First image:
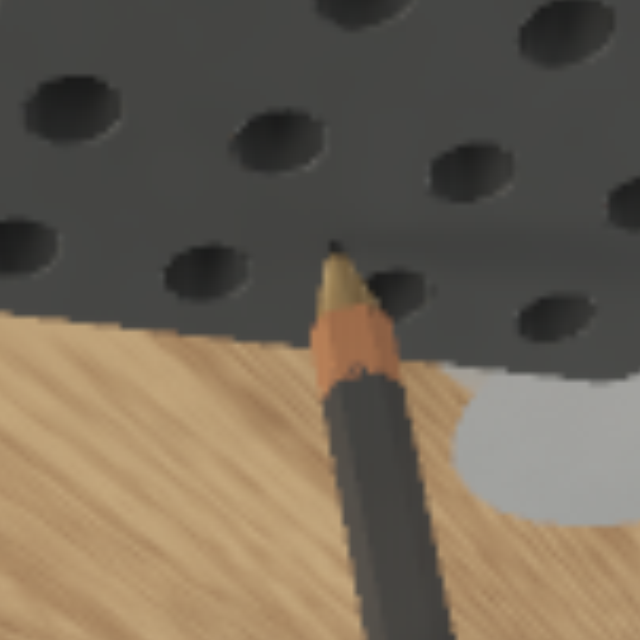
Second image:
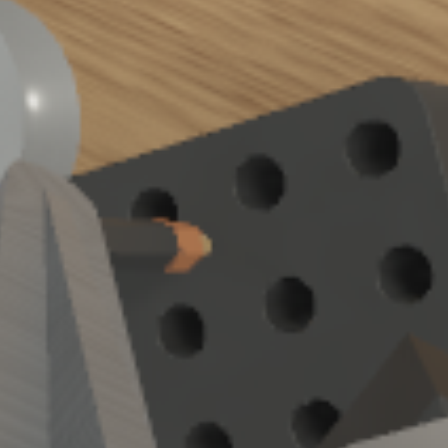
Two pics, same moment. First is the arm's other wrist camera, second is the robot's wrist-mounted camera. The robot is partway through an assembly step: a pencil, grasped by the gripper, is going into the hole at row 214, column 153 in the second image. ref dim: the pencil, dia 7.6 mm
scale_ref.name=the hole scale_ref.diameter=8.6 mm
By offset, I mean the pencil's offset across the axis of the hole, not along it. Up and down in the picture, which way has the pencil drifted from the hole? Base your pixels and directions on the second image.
Down

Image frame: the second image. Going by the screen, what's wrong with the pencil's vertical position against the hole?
It's low

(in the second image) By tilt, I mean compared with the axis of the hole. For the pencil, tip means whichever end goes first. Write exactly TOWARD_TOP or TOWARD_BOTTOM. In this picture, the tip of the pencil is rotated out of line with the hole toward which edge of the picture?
TOWARD_BOTTOM

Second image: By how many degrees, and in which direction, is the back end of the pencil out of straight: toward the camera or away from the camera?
3°, away from the camera

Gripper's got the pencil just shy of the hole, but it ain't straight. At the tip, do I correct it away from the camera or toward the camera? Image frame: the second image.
Away

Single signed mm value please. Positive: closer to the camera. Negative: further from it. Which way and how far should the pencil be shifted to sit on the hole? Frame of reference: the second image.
-10.1

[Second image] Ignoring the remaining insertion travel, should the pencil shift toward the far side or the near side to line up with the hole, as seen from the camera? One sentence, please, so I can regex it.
It should shift toward the far side.

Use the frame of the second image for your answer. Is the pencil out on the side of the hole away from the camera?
No
